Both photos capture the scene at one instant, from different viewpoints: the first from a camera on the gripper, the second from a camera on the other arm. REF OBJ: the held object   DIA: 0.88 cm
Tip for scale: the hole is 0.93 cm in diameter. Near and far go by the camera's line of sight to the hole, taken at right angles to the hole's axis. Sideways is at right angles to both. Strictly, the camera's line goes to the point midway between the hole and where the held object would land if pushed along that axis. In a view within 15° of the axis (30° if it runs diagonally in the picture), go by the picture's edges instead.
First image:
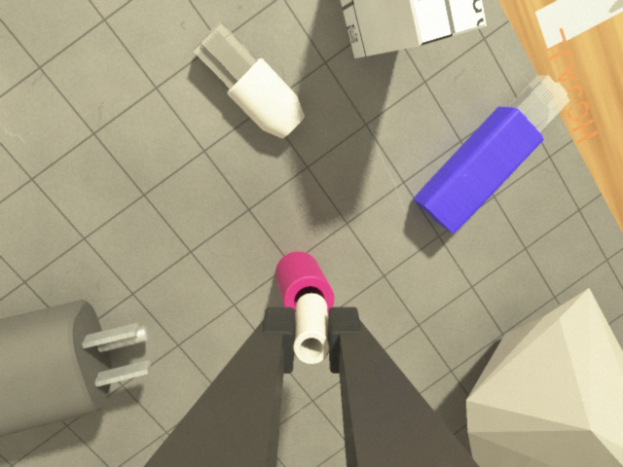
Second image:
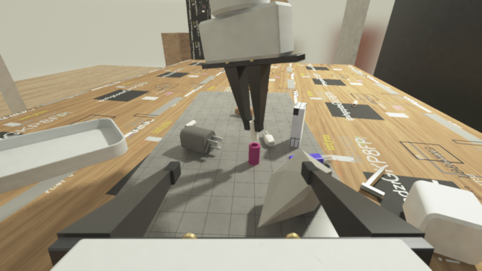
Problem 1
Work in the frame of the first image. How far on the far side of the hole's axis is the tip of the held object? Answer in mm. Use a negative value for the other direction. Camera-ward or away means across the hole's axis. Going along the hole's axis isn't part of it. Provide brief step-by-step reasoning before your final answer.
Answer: The first image: tip at [311, 308], hole at [309, 300]
The second image: tip at [254, 139], hole at [254, 144]
Let g be the gap along the axis, d the offset away from the first image's camera, and s the offset to the right in the first image
s ≈ -0.3 mm
In the first image it looks 2.1 mm out along the axis: 0.38 g + 0.92 d = 2.1
In the second image it looks 7.5 mm out along the axis: 0.87 g - 0.49 d - 0.1 s = 7.5
Solving: g = 8.0 mm, d = -1.0 mm
So: -1.0
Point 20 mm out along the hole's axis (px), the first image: [320, 327]
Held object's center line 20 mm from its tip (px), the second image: [253, 124]
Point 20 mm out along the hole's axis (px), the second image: [255, 131]
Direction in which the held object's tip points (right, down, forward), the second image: [0.13, 0.91, 0.38]
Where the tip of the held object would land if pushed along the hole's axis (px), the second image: [254, 144]
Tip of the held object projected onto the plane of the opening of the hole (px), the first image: [307, 298]

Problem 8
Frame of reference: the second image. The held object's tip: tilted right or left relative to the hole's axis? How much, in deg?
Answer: Right, 8°
